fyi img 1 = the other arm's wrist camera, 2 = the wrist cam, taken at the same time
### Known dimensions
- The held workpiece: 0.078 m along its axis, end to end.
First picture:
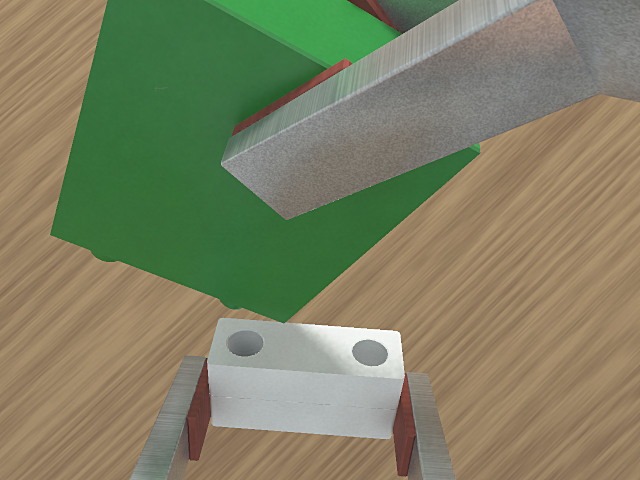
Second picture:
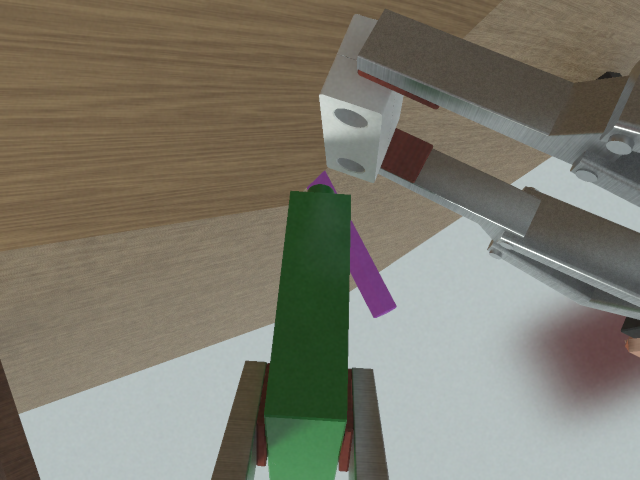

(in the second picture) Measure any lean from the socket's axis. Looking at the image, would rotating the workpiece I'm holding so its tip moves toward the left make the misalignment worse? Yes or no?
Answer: Yes
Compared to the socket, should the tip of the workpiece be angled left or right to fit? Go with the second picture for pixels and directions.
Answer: Right.
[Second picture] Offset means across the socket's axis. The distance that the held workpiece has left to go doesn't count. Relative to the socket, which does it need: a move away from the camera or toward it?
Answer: toward
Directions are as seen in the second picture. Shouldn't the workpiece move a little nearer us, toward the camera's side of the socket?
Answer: Yes
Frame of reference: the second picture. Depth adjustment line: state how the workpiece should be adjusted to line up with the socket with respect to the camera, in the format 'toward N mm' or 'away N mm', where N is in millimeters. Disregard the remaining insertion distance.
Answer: toward 34.5 mm
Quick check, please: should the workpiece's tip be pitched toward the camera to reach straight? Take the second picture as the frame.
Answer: Yes
